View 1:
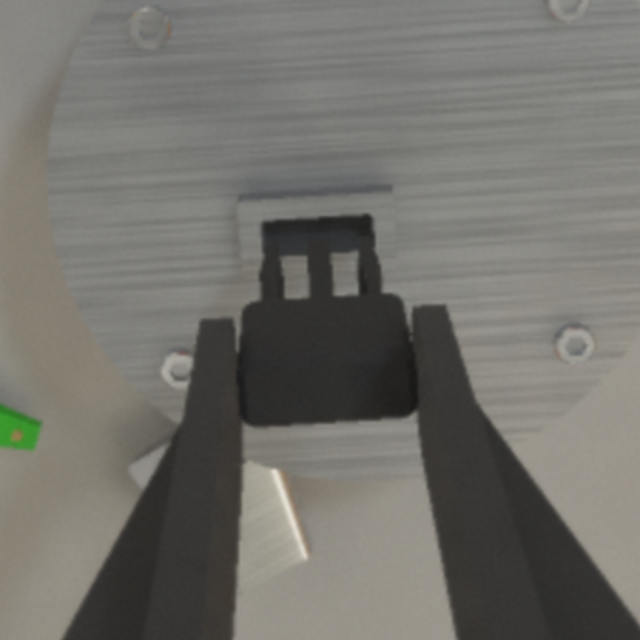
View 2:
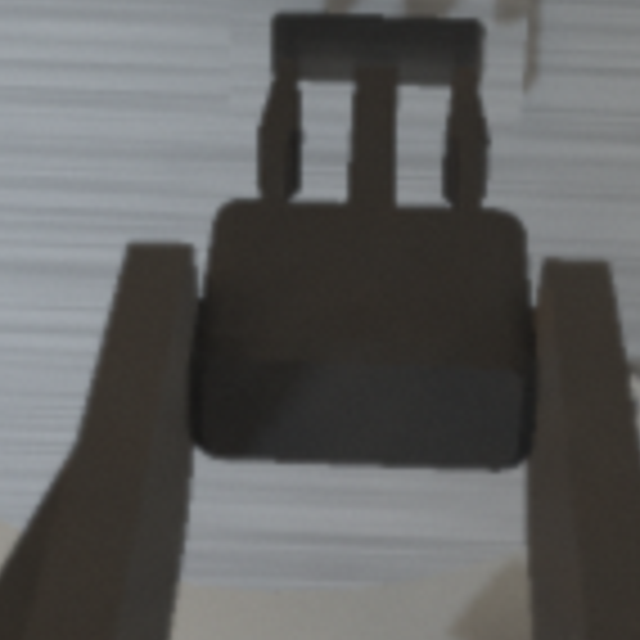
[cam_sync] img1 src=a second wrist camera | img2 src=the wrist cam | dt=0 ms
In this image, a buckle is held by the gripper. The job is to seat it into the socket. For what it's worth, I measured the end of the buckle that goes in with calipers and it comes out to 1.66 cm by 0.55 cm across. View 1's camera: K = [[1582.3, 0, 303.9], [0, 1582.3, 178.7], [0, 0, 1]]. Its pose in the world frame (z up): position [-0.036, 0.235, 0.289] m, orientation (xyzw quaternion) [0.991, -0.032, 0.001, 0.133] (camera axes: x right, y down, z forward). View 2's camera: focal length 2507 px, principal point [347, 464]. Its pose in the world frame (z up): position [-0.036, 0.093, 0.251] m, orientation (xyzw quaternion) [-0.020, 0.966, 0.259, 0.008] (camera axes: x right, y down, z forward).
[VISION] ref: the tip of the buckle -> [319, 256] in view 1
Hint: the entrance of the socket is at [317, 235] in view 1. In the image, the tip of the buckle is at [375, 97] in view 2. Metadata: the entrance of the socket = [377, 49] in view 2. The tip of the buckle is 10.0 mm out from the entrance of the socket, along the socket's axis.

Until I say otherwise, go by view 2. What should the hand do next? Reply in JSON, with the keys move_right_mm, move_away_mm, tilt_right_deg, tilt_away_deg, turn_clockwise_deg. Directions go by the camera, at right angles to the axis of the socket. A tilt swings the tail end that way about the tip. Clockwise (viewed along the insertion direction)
{"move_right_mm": 0.0, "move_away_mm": 0.0, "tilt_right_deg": 0, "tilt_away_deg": 0, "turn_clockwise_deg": 0}
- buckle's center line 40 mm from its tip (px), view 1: [326, 361]
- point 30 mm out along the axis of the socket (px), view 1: [322, 304]
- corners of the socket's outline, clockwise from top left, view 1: [259, 220], [373, 213], [375, 250], [262, 258]
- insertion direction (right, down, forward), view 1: [-0.01, -0.26, 0.96]
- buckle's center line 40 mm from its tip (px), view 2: [365, 338]
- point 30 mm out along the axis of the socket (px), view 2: [370, 205]
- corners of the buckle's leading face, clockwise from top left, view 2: [277, 59], [476, 67], [471, 135], [275, 127]
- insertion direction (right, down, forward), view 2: [0.03, -0.50, 0.87]
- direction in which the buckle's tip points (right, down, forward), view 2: [0.03, -0.50, 0.87]
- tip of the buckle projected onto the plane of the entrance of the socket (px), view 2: [377, 49]
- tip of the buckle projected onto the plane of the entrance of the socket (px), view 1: [317, 235]
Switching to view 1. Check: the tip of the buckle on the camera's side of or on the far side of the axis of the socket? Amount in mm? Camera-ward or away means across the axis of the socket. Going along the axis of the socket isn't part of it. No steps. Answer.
0 mm
